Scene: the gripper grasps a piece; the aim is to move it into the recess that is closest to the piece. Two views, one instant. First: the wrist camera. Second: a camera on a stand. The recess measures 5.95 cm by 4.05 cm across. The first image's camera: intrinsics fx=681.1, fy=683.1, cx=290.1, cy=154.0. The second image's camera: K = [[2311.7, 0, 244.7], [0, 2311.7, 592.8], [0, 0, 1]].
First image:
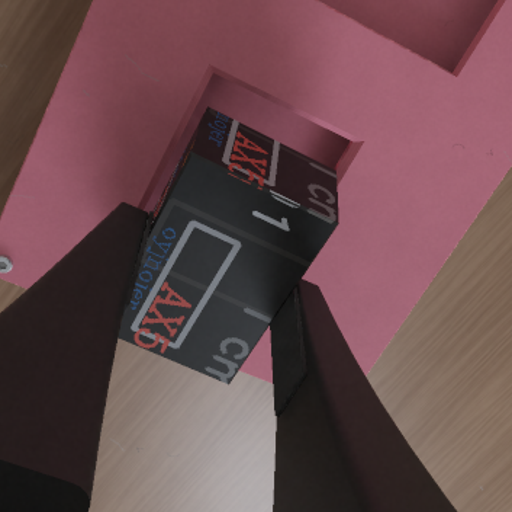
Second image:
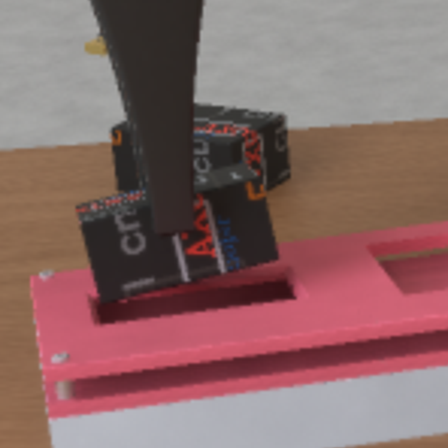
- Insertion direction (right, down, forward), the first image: [-0.06, -0.38, 0.92]
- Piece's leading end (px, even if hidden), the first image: [224, 221]
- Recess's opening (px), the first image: [232, 205]
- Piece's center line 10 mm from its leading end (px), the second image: [177, 240]
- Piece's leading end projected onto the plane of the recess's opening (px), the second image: [188, 293]
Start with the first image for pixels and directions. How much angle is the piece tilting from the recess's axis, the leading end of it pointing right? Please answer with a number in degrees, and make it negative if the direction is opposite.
5
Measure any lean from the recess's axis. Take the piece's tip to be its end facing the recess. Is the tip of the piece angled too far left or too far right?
Too far right
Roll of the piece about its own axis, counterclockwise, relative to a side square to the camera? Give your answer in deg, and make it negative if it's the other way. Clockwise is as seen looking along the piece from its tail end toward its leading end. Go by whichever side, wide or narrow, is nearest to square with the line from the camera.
-15
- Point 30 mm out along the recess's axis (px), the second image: [183, 194]
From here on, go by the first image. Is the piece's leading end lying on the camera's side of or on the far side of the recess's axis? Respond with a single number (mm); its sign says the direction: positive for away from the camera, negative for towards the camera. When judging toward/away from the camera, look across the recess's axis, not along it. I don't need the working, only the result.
1.3
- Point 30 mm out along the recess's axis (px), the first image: [230, 264]
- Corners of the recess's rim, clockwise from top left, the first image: [212, 74], [354, 144], [250, 317], [117, 263]
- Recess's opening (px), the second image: [194, 293]
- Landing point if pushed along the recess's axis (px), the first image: [225, 209]
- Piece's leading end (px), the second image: [185, 272]
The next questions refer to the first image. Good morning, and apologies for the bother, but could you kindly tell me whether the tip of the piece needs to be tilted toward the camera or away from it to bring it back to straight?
Away
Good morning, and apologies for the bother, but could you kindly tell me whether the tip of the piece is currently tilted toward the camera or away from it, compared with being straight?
Toward
